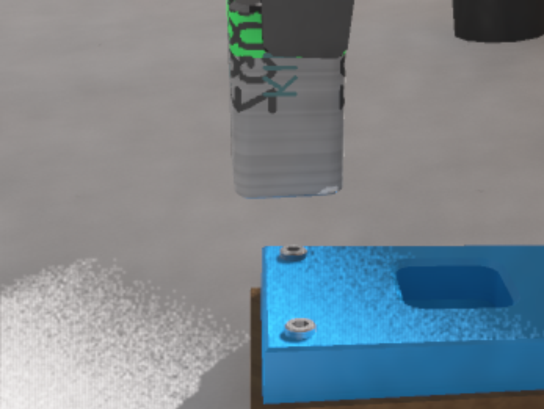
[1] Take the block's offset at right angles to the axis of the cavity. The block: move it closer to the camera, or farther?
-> Farther

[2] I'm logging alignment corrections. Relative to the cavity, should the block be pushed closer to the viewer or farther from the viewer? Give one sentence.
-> It should be pushed farther from the viewer.

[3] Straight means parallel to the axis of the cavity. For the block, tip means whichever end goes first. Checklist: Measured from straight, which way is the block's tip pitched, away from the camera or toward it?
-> The tip is pitched 9° away from the camera.

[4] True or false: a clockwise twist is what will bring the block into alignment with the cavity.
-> True

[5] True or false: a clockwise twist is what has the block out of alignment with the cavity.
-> False

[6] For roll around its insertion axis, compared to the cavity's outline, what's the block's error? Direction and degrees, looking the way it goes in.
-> Counterclockwise 3°

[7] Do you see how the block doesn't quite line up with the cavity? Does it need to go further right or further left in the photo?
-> It needs to go further right.

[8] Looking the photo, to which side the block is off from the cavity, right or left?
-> Left
